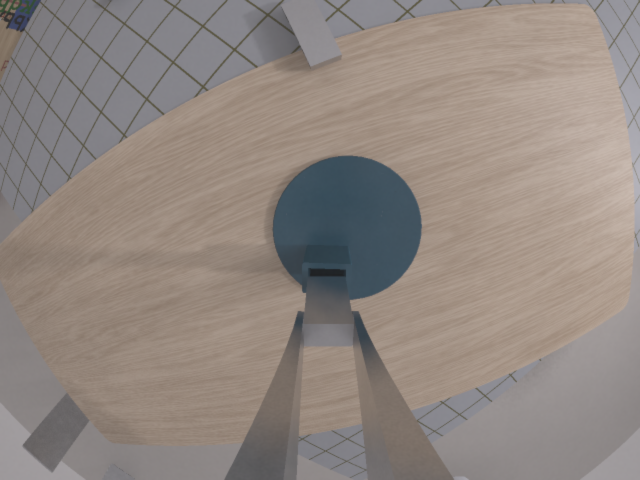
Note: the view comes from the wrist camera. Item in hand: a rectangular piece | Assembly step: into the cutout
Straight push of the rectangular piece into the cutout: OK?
Yes. It's lined up and straight, so guide it straight in.
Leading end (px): [326, 285]
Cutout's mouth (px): [326, 279]
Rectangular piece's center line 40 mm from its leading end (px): [328, 326]
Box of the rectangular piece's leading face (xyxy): [307, 276, 345, 294]
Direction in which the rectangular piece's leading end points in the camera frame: [0.00, -0.30, 0.95]
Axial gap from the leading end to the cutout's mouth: 9 mm
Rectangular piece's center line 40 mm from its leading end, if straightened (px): [324, 326]
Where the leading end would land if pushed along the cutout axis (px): [326, 279]
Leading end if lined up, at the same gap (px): [326, 285]
